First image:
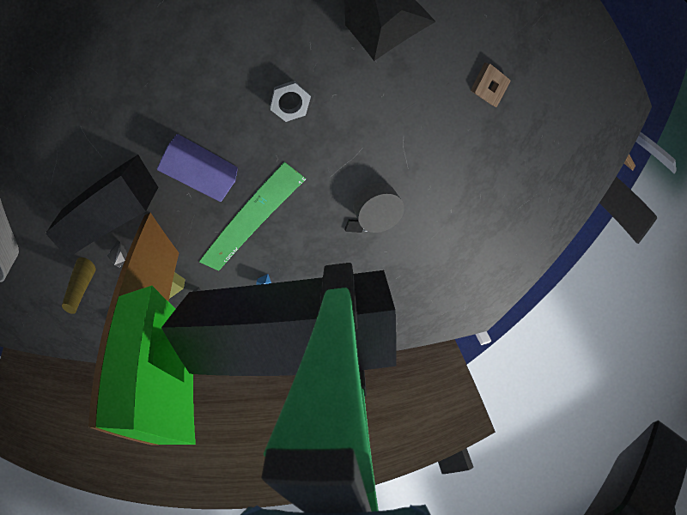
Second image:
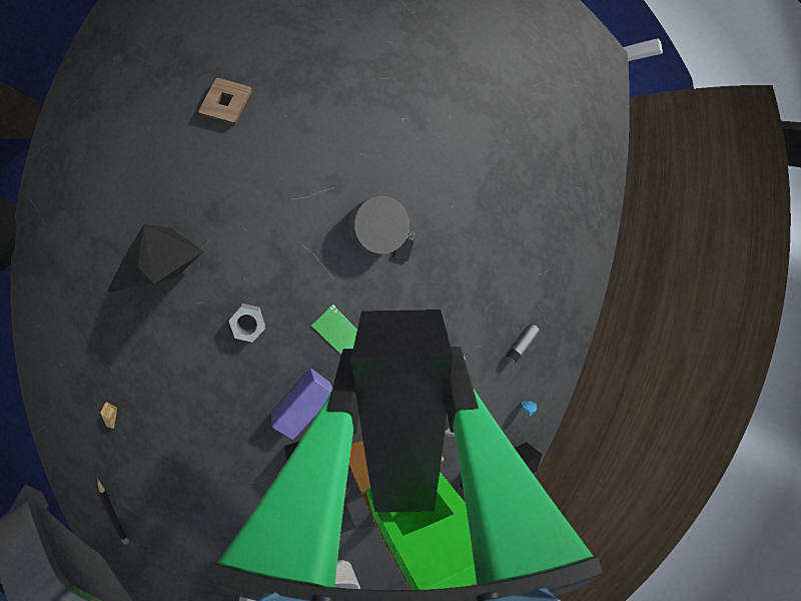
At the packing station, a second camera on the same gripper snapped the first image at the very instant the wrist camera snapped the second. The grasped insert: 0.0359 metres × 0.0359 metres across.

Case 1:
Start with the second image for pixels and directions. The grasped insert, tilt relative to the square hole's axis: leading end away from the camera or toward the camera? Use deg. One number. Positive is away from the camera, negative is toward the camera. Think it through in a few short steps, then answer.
If it were straight, the grasped insert would be seen about 40° from end-on
It's seen about 31° from end-on
Its back end leans 40 - 31 = 9° toward the camera, so its leading end points away from the camera
Answer: 9
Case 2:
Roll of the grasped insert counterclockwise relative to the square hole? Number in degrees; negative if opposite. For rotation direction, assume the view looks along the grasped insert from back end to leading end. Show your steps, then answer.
Across its leading end, its midline runs from (376, 488) to (432, 487)
Matched to the square hole, that would run from (378, 497) to (429, 478)
So it's rolled about 23° clockwise
Answer: -23
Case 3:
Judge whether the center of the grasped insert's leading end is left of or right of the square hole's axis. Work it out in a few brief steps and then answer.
Leading end at (404, 488), square hole at (417, 506)
Gap along the axis ≈ 20.0 mm
Pushed straight in, it lands at (406, 505)
Its miss has a component of 10.1 px left
Scale that way ≈ 1.48 px/mm
Offset = 10.1 / 1.48 = 6.8 mm
Answer: Left
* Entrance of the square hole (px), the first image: (169, 346)
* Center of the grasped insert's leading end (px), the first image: (188, 332)
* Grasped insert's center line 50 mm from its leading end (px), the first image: (261, 329)
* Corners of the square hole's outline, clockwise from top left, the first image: (155, 308), (186, 334), (184, 382), (147, 361)
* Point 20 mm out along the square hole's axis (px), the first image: (193, 342)
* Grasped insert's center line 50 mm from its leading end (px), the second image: (403, 441)
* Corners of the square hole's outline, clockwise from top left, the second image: (382, 497), (428, 480), (454, 513), (402, 535)
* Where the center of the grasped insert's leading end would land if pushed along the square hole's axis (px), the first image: (164, 337)
